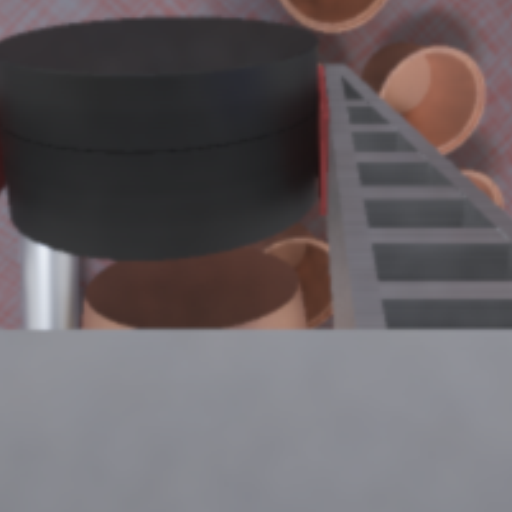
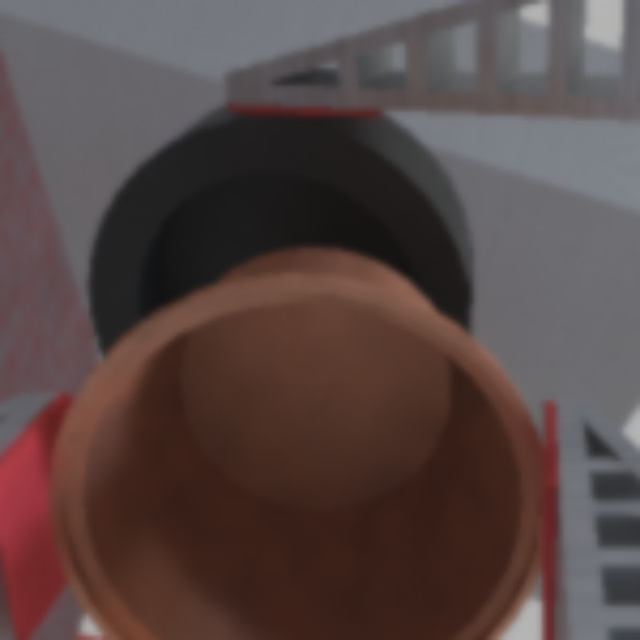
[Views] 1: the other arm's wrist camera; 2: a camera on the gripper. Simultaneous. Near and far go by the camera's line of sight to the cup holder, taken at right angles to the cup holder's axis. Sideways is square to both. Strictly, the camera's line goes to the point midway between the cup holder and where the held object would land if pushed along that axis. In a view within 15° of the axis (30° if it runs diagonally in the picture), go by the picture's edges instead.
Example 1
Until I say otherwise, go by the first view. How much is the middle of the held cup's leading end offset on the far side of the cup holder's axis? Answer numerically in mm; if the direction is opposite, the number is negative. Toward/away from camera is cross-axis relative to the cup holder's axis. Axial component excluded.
-6.5
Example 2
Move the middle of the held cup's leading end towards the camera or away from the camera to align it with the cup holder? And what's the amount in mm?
Away, 6.5 mm
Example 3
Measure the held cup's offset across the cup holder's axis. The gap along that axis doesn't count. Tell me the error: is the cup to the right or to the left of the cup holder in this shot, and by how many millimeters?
To the right, 3.3 millimeters
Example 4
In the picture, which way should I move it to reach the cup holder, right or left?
left
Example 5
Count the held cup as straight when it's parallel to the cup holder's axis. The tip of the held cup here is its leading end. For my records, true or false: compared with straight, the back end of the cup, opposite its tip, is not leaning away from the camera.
True
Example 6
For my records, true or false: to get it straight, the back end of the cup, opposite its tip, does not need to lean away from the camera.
False
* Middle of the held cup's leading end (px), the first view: (194, 281)
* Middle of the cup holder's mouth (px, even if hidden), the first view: (168, 190)
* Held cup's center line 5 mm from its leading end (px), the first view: (195, 312)
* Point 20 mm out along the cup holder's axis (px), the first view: (174, 303)
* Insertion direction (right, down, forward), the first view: [0.00, -0.96, -0.29]
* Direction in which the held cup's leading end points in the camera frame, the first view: [0.00, -0.98, -0.20]
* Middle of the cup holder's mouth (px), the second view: (281, 315)
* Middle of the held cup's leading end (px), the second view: (318, 387)
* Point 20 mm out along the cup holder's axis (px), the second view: (252, 374)
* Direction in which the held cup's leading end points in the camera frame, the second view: [-0.12, -0.45, 0.88]
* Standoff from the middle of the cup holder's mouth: 12.7 mm
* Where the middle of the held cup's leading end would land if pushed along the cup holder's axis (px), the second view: (331, 349)
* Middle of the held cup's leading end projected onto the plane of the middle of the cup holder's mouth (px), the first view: (191, 205)
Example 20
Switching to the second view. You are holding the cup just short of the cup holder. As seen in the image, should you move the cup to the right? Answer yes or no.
No
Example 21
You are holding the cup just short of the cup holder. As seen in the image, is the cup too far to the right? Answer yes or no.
Yes
